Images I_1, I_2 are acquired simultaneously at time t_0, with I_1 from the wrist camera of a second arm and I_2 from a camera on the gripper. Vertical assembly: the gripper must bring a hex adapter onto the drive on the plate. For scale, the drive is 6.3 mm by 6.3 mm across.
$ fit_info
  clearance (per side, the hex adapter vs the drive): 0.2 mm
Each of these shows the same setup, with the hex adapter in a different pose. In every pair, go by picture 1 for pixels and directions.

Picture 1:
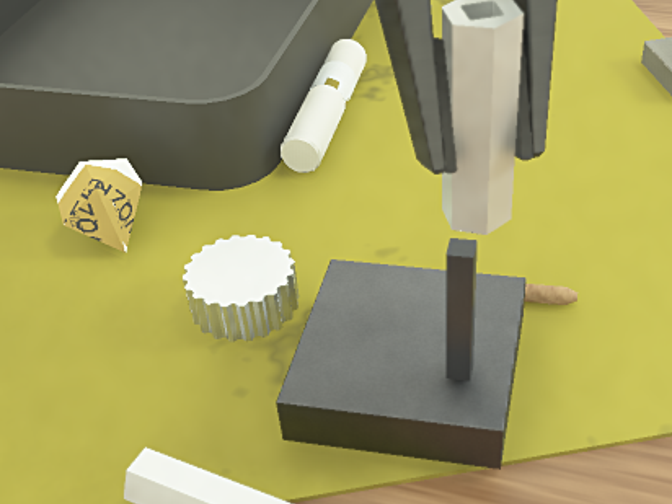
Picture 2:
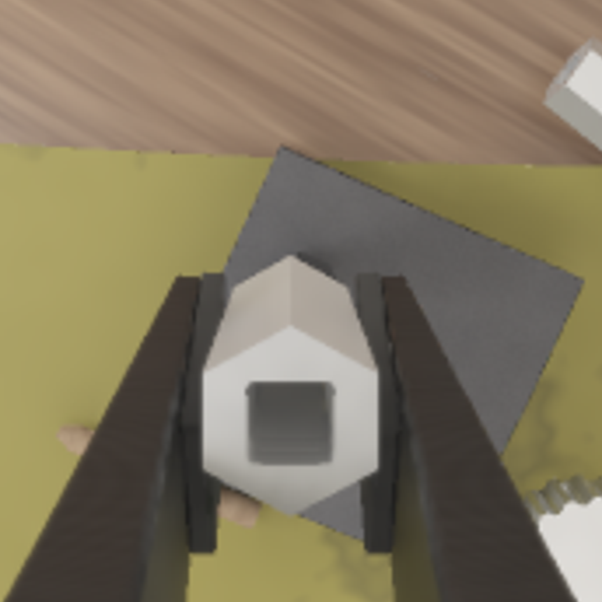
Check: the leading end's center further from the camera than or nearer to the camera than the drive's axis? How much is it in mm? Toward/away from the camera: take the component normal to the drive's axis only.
nearer, 0.5 mm
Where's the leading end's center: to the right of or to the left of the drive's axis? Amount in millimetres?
right, 3.1 mm
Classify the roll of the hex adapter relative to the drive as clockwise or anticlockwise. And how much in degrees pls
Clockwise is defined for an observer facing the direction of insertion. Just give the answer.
anticlockwise, 24.5 degrees
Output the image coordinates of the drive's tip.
[461, 247]

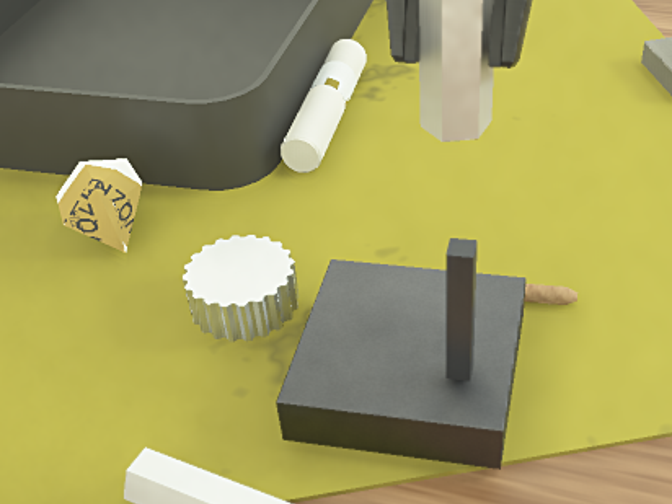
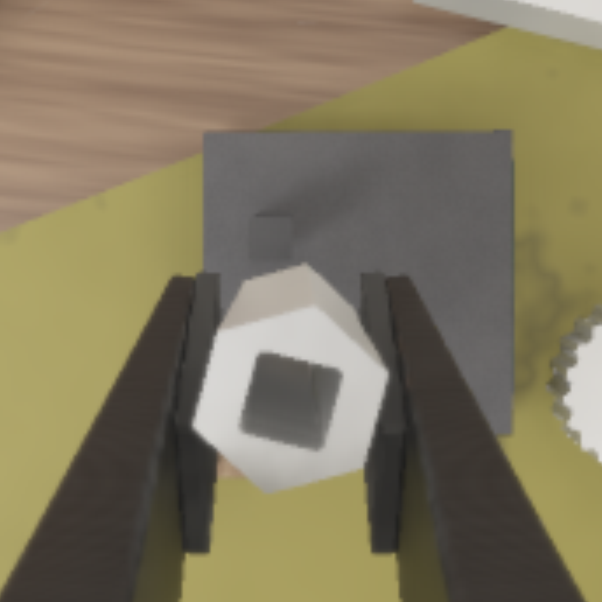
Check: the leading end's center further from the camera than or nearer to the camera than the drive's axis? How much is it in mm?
further, 9.5 mm
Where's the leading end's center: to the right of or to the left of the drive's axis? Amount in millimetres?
left, 1.6 mm
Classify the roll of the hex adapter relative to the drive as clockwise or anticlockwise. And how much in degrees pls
clockwise, 14.1 degrees
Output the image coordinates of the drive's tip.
[461, 247]
